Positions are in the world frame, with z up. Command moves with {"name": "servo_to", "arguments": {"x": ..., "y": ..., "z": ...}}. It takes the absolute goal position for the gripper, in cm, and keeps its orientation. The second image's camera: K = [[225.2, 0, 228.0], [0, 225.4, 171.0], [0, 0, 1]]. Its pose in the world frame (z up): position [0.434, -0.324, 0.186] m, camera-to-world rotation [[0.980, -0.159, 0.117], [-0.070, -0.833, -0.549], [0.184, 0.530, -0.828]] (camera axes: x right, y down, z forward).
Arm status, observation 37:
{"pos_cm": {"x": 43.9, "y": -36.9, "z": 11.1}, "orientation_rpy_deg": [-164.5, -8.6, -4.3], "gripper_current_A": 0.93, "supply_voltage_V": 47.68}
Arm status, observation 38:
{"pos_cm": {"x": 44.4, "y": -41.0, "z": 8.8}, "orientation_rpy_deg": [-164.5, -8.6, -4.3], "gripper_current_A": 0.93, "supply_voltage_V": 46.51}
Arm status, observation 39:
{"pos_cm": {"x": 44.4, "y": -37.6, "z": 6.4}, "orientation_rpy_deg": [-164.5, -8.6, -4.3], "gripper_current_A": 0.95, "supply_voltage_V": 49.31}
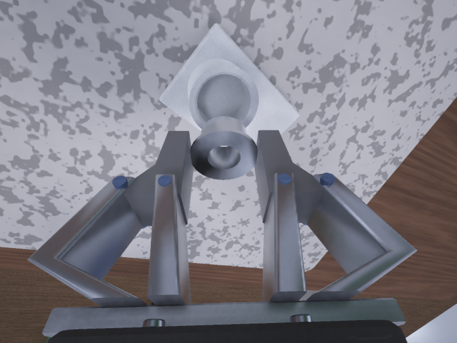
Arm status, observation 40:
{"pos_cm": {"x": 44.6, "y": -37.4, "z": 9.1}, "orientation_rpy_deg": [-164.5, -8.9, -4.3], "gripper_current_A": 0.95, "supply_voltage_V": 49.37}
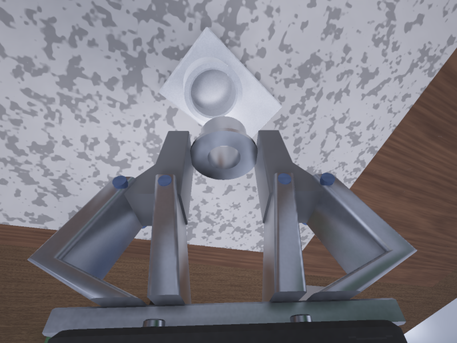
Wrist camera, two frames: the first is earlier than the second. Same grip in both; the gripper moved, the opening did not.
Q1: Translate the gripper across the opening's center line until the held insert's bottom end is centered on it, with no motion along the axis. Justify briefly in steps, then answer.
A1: Now at {"x": 44.6, "y": -37.4, "z": 9.1}
Move by {"x": 0.1, "y": 1.1, "z": 0.0}
x: 44.6 + 0.1 = 44.7
y: -37.4 + 1.1 = -36.3
z: 9.1 + 0.0 = 9.1
Final answer: {"name": "servo_to", "arguments": {"x": 44.7, "y": -36.3, "z": 9.1}}
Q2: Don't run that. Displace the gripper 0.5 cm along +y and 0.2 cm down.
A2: {"name": "servo_to", "arguments": {"x": 44.6, "y": -36.9, "z": 8.9}}
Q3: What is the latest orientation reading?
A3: [-164.5, -8.9, -4.3]
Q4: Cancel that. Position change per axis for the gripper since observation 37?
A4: {"x": 0.7, "y": -0.5, "z": -2.0}
